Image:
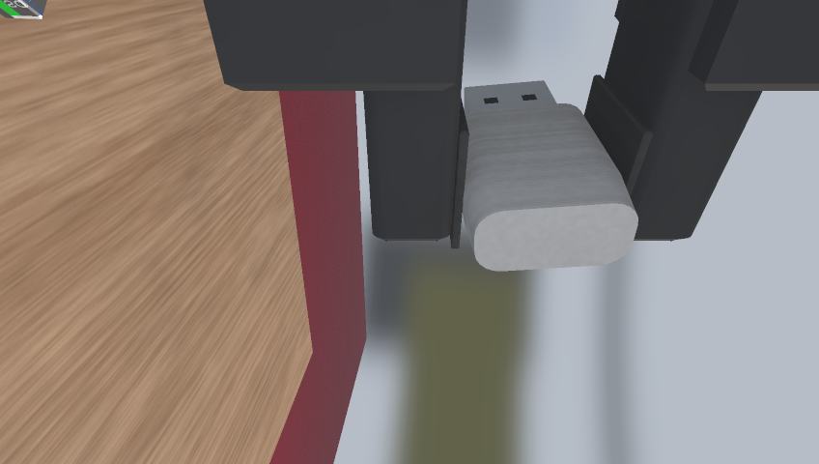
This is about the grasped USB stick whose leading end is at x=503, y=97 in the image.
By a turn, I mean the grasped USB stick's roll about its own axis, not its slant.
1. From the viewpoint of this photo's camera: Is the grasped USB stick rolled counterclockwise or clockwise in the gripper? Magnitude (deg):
5° counterclockwise
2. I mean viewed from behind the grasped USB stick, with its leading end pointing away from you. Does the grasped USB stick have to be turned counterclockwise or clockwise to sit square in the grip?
clockwise
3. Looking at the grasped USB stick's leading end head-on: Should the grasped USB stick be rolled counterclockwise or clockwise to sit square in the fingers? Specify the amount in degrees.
5° counterclockwise
